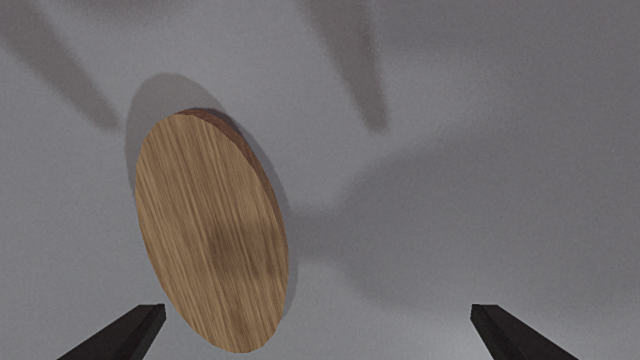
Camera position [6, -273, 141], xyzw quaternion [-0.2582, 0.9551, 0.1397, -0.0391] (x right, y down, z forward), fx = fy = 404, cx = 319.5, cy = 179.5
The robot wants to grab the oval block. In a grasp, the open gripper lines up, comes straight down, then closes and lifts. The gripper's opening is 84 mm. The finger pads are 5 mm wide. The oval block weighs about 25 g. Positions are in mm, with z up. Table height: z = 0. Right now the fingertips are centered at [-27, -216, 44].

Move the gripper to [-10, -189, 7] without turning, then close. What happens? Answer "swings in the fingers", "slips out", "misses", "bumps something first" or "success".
success

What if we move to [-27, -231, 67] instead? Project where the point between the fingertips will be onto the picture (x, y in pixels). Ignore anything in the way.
[355, 319]

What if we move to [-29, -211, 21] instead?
[317, 281]

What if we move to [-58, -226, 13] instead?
[407, 274]
